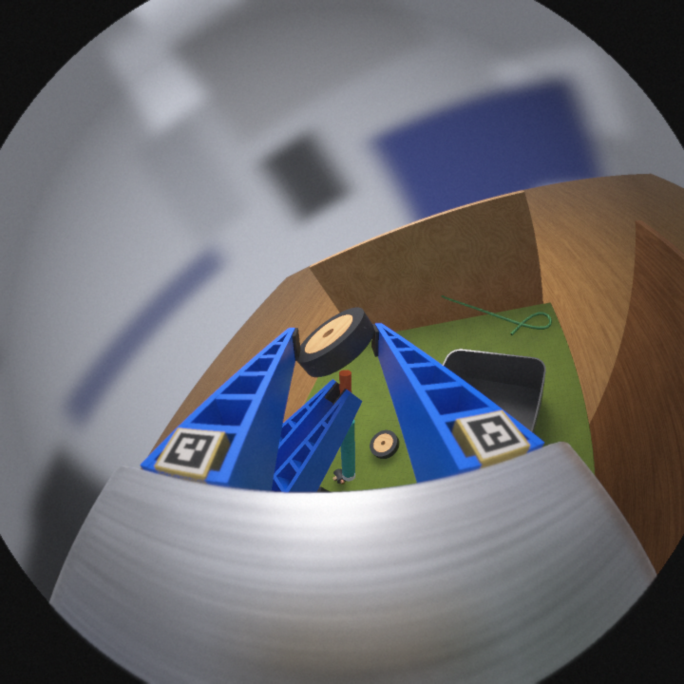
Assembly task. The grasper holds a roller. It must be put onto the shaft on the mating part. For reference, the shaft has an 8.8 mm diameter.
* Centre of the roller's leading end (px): (340, 348)
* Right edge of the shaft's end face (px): (351, 372)
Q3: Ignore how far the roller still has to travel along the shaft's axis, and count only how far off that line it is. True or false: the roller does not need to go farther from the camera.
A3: False
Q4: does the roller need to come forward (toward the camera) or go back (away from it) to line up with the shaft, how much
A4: back, 2.1 mm
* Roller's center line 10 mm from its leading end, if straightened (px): (339, 334)
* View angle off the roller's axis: 68°
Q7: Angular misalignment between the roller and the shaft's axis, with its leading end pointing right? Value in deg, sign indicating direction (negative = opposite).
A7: 32
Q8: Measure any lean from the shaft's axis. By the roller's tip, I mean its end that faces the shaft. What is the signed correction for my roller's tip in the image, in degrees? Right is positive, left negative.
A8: -32°
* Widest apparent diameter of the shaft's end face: 12 px
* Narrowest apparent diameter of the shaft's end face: 6 px
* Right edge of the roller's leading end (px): (374, 327)
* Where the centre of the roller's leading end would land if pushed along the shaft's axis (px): (341, 374)
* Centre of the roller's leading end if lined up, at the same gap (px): (344, 347)
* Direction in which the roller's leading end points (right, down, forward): [0.56, 0.74, 0.37]
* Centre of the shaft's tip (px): (345, 372)
